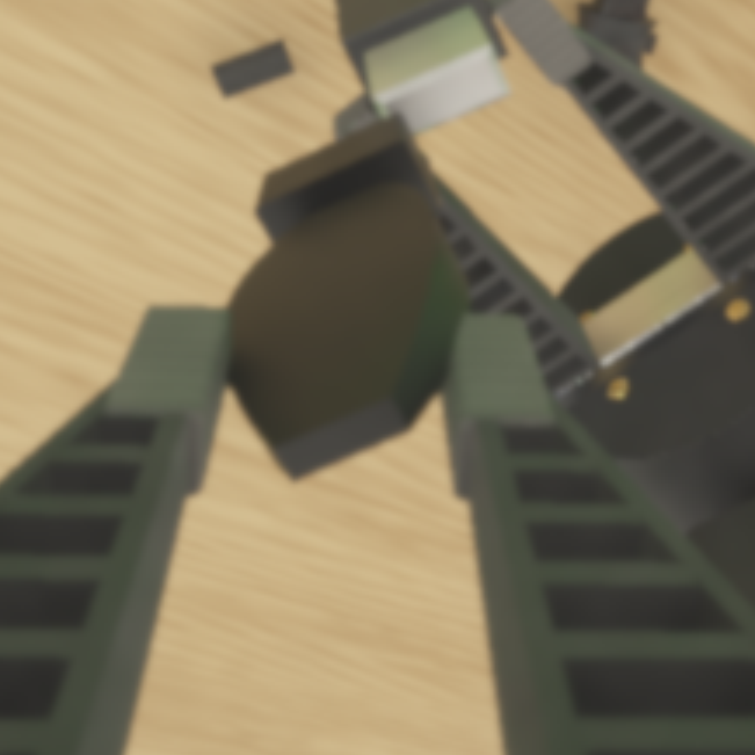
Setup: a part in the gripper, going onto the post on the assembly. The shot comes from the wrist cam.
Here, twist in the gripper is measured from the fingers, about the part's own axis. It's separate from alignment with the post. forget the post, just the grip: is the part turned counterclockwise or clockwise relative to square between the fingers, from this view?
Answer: counterclockwise
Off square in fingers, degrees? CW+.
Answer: -29°
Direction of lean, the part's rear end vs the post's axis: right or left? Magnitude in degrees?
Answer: left, 2°
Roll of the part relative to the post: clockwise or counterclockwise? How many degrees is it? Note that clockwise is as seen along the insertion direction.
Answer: counterclockwise, 1°
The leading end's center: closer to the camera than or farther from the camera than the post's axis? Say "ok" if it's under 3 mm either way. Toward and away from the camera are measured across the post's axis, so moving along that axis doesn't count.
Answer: farther
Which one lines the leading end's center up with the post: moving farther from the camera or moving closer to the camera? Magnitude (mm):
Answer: closer, 9.9 mm
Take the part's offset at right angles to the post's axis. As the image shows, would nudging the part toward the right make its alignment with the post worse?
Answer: No
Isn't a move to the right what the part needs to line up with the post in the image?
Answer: Yes
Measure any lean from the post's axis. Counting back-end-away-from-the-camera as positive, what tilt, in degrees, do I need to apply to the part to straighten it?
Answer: 8 degrees
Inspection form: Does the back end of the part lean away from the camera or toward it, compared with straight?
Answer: The back end leans 8° toward the camera.
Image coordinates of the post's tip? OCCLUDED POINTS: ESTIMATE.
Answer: (443, 98)
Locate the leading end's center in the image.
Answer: (349, 178)
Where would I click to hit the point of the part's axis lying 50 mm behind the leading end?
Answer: (345, 317)
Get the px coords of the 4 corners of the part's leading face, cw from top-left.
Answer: (260, 174), (400, 108), (437, 181), (300, 244)
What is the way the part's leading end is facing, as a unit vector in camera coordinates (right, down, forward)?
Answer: [-0.06, -0.34, 0.94]
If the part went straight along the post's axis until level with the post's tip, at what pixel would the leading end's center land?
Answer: (348, 171)
